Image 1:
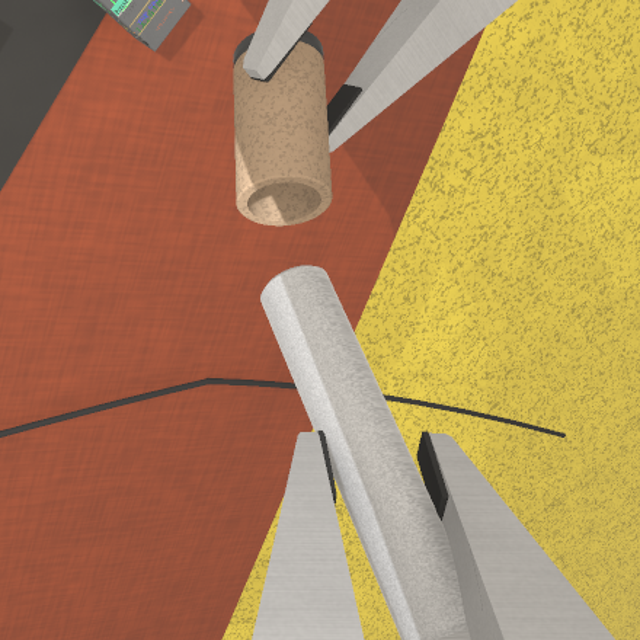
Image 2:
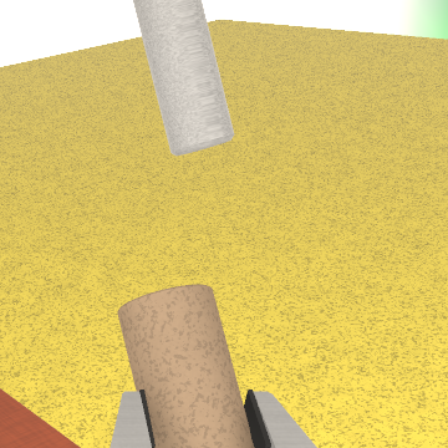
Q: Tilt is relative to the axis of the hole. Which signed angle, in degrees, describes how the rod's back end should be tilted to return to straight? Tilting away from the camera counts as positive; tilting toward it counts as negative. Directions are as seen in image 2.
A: +19°

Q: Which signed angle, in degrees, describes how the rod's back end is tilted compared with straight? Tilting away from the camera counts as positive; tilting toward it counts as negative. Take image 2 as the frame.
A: -19°

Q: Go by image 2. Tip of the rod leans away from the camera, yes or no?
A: Yes

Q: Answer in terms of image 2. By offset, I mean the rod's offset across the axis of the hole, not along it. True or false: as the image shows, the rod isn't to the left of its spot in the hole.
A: True

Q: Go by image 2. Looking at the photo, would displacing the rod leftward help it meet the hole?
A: Yes

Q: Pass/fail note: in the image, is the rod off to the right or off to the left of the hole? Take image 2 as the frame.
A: Off to the right

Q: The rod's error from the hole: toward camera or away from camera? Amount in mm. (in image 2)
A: Toward camera, 5.1 mm.
